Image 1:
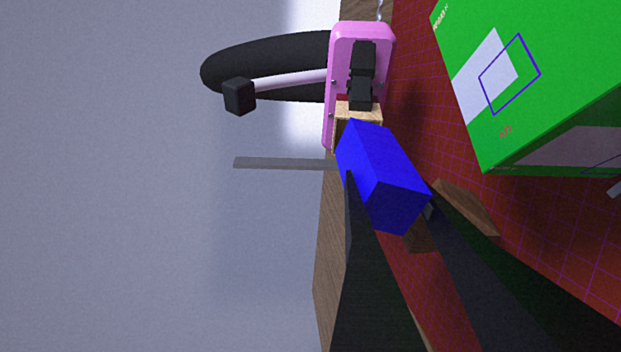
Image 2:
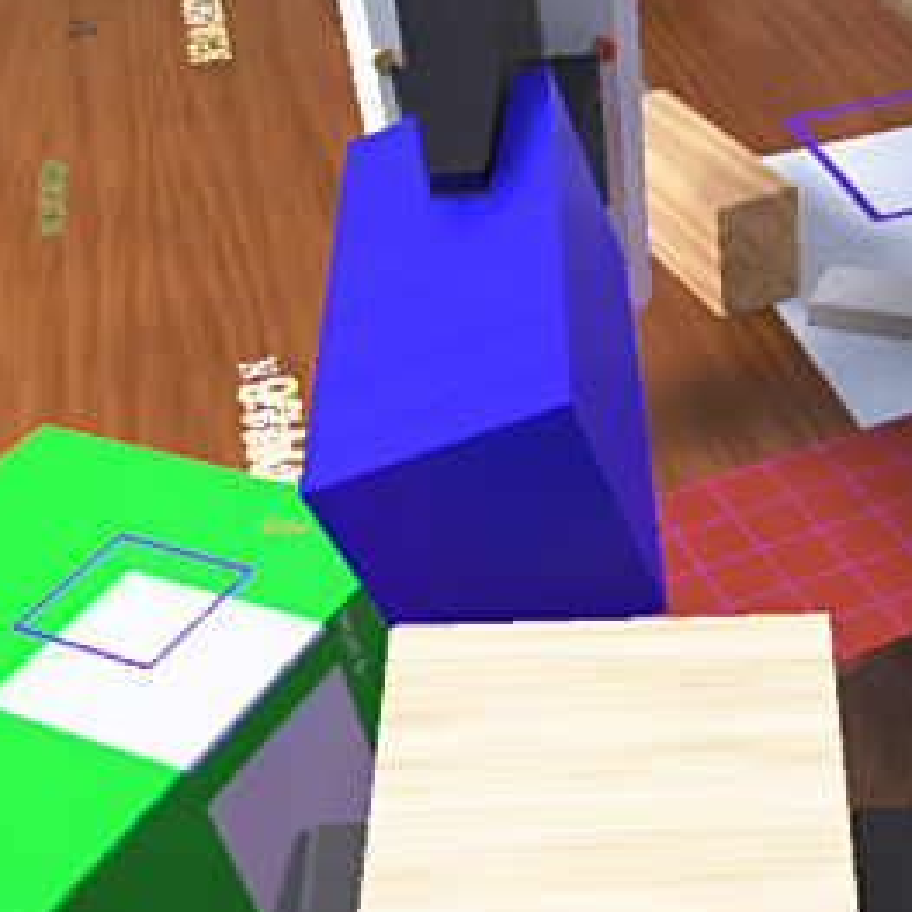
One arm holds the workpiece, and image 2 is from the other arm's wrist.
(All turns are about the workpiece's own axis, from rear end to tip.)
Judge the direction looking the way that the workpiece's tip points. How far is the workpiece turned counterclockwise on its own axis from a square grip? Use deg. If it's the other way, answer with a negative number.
-17
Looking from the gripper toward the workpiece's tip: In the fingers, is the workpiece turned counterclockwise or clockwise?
Clockwise
